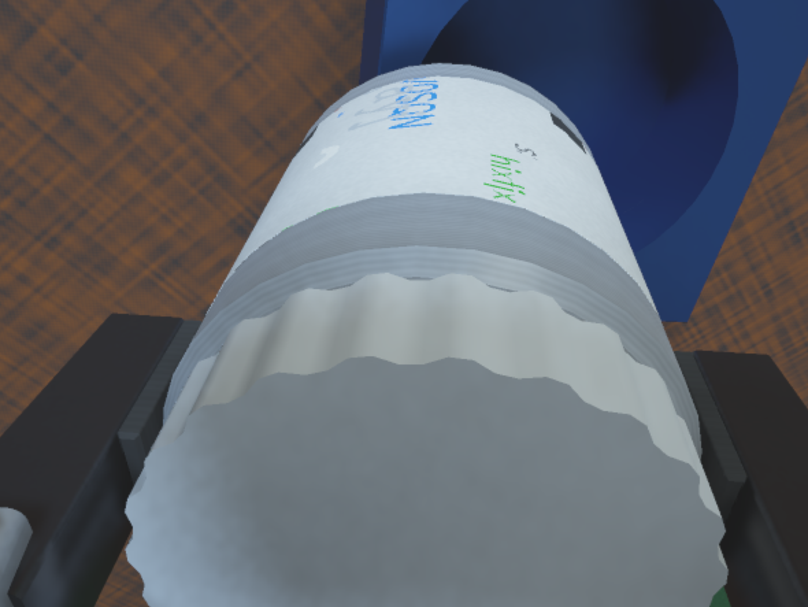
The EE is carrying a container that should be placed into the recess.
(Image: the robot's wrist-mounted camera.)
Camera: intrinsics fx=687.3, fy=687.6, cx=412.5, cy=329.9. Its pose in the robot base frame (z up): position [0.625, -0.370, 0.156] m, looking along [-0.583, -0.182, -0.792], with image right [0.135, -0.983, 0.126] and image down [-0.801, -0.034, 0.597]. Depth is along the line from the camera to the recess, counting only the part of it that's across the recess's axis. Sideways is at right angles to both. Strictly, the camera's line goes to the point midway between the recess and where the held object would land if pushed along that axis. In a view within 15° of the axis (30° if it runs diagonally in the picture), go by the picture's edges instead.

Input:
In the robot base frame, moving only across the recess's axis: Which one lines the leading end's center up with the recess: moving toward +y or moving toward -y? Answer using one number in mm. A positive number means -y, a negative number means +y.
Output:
23.5

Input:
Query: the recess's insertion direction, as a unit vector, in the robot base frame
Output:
[0.00, 0.00, -1.00]

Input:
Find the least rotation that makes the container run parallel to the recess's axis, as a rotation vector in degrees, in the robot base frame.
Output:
[11, 0, 0]

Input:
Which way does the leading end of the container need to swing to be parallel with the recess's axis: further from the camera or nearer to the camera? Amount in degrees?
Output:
7 degrees nearer

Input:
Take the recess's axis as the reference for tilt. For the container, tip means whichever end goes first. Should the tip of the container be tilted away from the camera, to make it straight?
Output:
No

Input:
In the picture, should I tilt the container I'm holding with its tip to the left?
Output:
Yes

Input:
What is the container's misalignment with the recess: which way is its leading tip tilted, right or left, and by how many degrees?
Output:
Right, 8 degrees
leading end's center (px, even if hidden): (442, 223)
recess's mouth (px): (570, 137)
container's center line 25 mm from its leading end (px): (437, 293)
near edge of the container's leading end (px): (364, 94)
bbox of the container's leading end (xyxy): [298, 73, 589, 341]
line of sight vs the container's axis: 26 degrees
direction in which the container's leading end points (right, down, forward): [0.06, -0.57, 0.82]
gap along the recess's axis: 6.8 mm
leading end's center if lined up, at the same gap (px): (582, 151)
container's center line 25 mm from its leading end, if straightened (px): (467, 297)
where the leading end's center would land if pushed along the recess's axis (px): (436, 207)
